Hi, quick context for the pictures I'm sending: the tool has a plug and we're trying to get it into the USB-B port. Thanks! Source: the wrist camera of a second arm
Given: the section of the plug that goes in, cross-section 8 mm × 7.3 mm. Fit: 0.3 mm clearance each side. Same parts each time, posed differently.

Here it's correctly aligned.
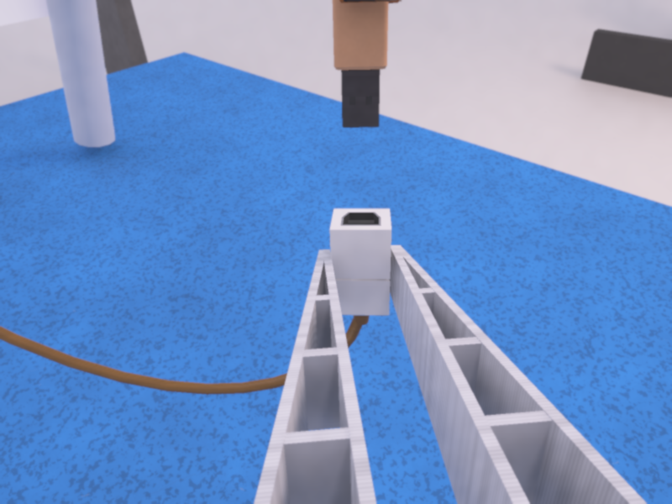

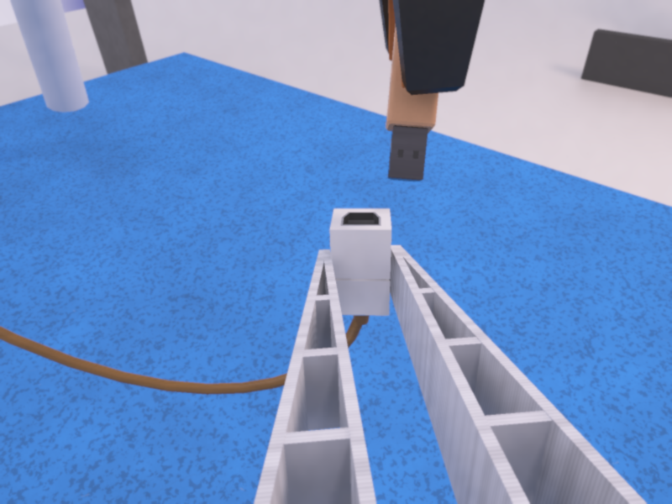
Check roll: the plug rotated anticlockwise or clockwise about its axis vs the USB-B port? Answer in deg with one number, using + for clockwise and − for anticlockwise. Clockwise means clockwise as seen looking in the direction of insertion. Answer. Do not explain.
0
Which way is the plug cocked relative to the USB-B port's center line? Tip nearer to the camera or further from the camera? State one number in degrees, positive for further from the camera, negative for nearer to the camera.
-21
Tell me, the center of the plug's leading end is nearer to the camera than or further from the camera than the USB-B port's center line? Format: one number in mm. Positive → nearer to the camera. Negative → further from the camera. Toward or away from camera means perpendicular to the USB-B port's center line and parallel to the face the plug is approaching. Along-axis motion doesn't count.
-2.4
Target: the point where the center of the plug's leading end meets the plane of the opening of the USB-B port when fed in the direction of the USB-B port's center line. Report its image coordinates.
(402, 215)
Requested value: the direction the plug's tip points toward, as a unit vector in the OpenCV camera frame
[-0.09, 0.99, 0.09]
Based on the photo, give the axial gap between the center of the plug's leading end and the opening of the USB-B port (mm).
9.2

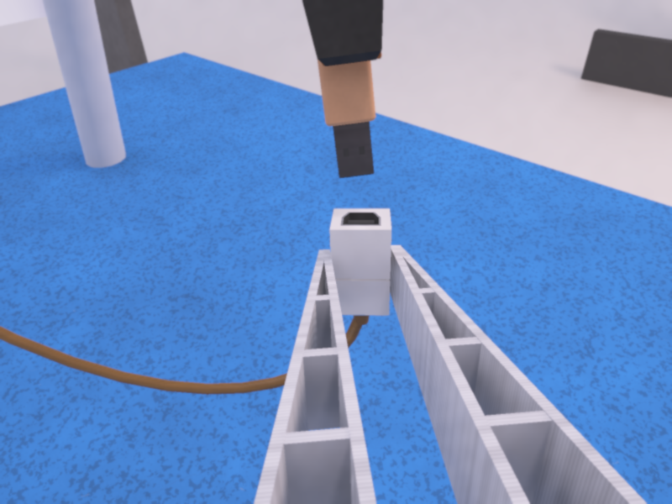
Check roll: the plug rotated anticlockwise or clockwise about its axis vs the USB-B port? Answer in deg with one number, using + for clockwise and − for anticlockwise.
-5
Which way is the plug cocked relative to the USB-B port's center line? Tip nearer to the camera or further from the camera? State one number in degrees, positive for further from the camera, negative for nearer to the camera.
-3
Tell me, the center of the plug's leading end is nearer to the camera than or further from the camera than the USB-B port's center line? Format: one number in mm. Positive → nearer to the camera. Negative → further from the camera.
0.6
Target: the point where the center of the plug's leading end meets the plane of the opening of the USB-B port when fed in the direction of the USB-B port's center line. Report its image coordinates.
(356, 219)
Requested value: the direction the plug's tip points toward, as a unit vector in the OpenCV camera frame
[0.12, 0.91, 0.39]
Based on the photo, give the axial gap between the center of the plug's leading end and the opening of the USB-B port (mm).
11.8

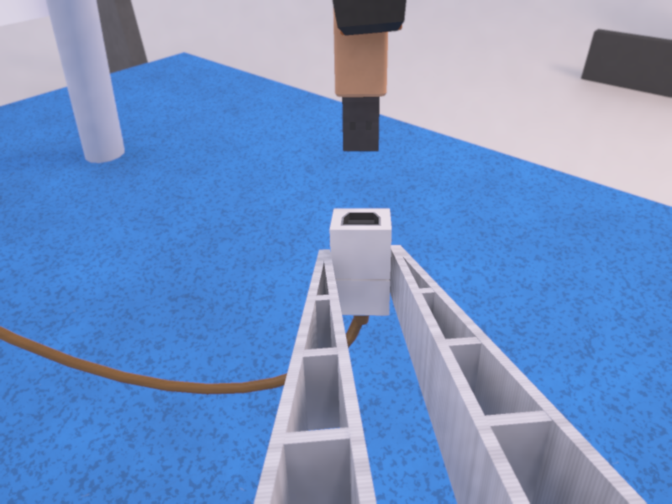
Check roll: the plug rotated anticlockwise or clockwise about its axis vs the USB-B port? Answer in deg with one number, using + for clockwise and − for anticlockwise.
0
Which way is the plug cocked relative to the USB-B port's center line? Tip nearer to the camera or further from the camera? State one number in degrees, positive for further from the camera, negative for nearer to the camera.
0
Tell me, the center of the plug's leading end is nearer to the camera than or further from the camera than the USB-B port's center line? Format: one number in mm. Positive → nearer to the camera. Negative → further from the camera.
0.0
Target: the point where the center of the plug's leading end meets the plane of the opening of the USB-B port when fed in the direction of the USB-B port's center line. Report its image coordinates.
(361, 218)
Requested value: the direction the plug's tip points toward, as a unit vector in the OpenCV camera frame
[0.02, 0.90, 0.44]
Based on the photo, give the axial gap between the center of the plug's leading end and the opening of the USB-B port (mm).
17.5

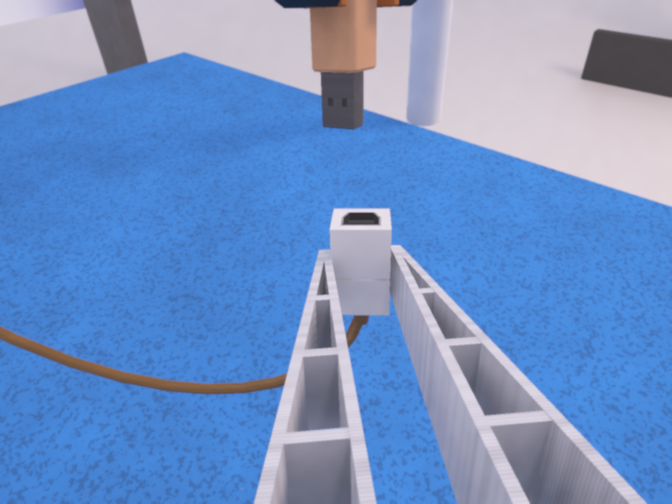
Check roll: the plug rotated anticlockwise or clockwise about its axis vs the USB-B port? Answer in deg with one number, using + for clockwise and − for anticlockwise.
25
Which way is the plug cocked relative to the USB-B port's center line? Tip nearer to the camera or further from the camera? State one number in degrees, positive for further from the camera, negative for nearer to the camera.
0
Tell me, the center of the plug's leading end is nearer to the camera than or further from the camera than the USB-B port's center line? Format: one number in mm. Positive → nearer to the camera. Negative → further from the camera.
-2.5
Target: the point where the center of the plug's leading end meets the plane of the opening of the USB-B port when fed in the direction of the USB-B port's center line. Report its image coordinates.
(346, 215)
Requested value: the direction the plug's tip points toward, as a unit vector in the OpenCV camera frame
[0.02, 0.90, 0.44]
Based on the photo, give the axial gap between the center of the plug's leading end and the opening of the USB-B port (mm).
22.1

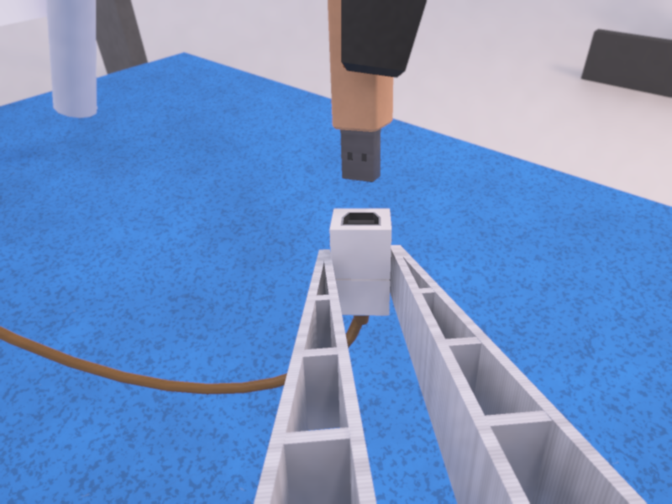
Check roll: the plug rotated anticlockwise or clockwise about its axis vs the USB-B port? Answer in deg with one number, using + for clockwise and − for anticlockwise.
22
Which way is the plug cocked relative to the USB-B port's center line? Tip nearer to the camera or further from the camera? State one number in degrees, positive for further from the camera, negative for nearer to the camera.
1
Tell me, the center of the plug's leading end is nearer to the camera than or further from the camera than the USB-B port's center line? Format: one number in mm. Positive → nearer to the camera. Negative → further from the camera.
-1.4
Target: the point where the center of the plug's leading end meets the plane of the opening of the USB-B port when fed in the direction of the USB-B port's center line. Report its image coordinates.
(363, 216)
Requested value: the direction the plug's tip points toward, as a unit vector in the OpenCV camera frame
[0.04, 0.89, 0.45]
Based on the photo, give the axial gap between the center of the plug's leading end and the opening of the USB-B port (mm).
10.3

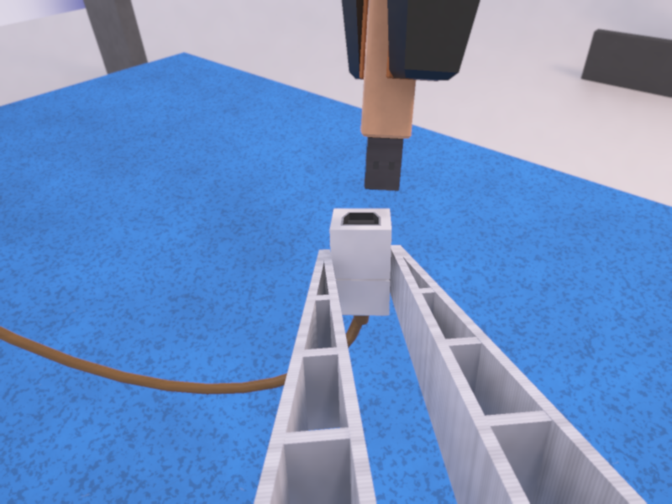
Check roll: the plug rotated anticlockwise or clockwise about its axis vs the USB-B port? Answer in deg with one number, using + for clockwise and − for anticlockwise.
-3
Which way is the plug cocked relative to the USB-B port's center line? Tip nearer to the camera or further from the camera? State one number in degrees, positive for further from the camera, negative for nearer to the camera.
-8
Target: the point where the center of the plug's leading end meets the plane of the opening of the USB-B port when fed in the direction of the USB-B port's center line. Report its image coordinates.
(380, 218)
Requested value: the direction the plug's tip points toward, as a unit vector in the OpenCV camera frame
[-0.05, 0.95, 0.31]
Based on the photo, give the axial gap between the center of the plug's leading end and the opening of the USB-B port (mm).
7.9

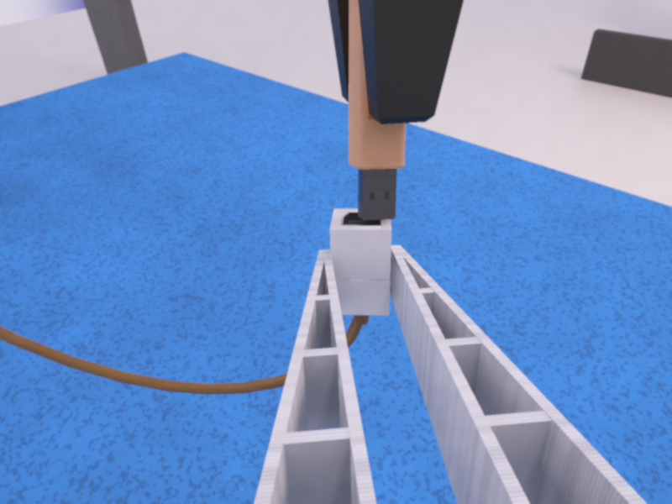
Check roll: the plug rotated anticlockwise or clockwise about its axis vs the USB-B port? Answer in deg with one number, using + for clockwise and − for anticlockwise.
-16
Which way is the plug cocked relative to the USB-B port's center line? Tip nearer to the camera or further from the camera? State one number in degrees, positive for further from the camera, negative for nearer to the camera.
-10
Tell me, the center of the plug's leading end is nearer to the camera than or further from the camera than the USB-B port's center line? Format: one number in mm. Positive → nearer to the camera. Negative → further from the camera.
0.9
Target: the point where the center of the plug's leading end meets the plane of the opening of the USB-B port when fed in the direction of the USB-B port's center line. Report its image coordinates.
(374, 220)
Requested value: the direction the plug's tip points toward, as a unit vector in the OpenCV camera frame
[0.00, 0.96, 0.27]
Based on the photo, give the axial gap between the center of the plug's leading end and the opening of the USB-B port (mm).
0.9
